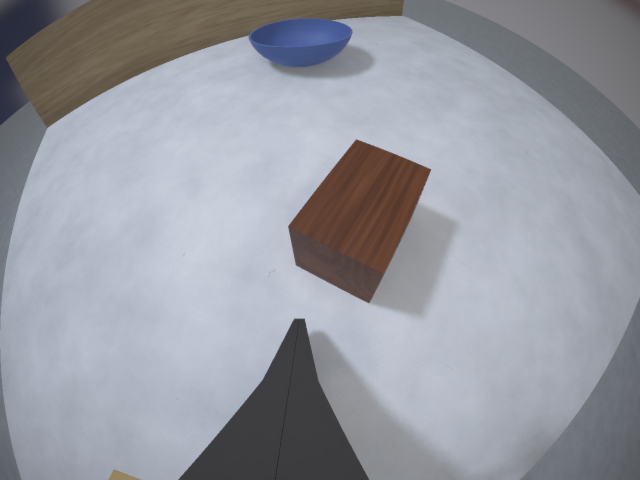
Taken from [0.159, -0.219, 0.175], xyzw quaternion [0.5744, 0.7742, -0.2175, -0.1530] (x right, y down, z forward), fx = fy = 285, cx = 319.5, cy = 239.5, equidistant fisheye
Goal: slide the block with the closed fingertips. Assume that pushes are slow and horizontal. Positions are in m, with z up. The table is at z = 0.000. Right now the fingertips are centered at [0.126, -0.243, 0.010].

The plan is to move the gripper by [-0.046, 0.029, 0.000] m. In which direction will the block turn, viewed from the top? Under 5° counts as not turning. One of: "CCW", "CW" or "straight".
CCW
